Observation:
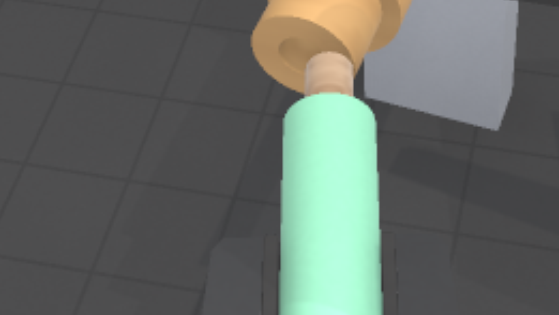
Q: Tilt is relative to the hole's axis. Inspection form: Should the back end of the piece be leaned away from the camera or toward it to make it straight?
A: The back end should be leaned 8° away from the camera.

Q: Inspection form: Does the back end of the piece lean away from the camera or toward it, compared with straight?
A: The back end leans 8° toward the camera.

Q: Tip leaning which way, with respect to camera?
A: Away from the camera.

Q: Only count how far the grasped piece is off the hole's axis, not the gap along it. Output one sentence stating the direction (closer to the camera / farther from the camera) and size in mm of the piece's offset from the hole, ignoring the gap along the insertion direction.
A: The piece is 3 mm closer to the camera.

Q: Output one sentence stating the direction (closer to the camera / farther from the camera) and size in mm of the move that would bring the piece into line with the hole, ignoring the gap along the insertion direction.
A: Move it 3 mm farther from the camera.

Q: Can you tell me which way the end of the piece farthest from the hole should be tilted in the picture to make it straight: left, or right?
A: Left

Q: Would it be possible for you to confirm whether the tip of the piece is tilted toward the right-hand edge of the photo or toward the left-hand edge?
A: It is tilted toward the left-hand edge.

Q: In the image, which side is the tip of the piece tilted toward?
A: Left

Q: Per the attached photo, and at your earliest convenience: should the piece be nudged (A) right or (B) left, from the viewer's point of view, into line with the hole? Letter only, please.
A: B

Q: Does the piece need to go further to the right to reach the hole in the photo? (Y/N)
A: N

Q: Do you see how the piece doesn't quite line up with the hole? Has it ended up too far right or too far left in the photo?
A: It's ended up too far right.
